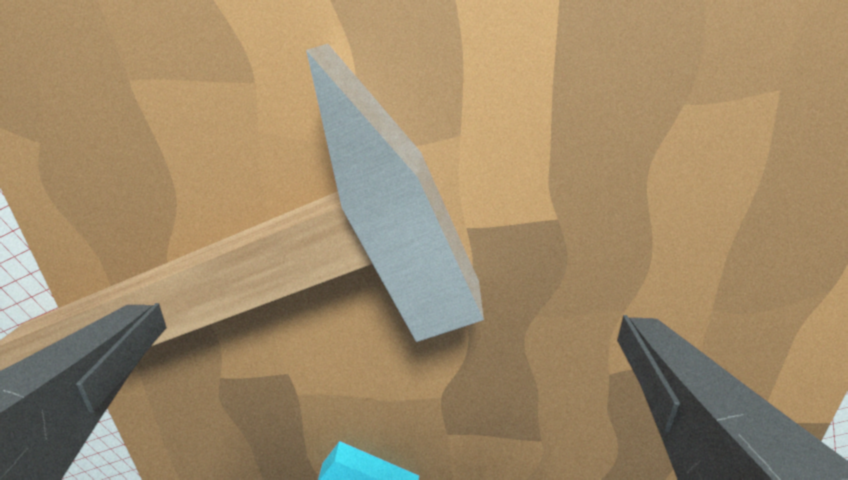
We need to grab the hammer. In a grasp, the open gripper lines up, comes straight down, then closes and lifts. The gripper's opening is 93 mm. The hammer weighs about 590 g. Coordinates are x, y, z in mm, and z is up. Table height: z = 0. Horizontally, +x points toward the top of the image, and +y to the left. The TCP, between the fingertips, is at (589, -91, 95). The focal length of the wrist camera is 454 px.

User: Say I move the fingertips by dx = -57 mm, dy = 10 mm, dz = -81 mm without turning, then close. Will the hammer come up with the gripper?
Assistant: No
